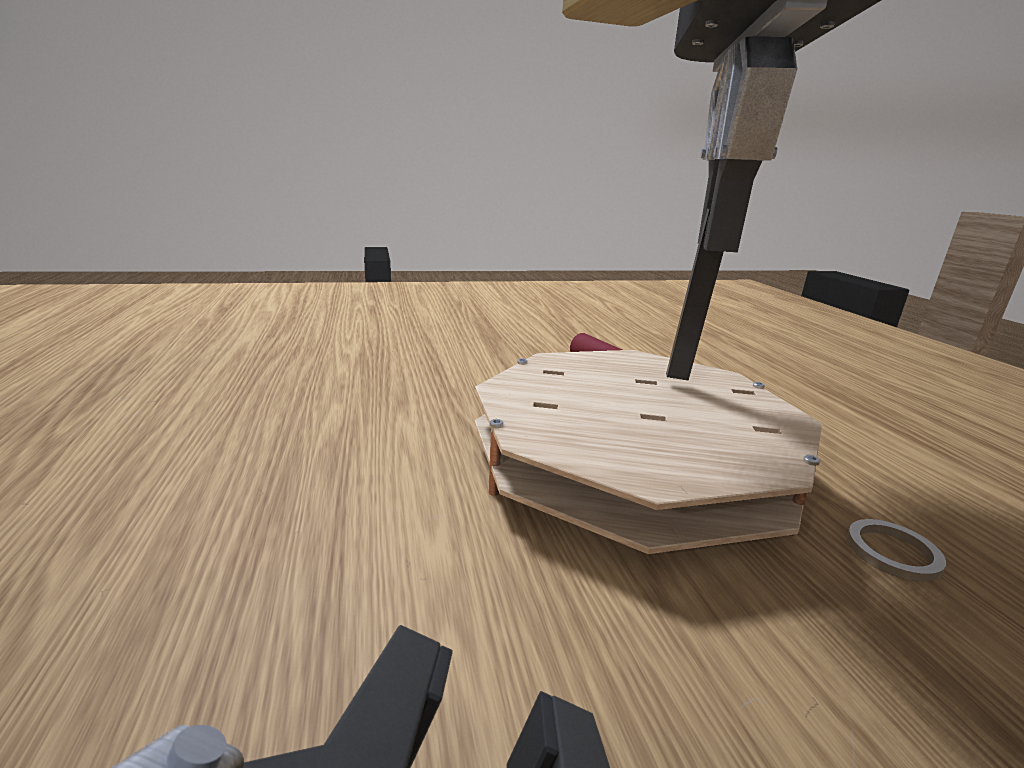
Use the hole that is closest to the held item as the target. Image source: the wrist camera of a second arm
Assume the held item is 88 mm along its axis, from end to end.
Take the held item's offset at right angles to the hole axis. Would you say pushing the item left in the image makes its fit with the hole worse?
No
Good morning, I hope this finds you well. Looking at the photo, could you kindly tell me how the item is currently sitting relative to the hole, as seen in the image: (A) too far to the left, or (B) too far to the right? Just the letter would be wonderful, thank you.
B
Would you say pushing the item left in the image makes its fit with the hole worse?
No
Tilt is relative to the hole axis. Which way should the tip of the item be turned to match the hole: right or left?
Right
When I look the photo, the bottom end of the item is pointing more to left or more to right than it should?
left
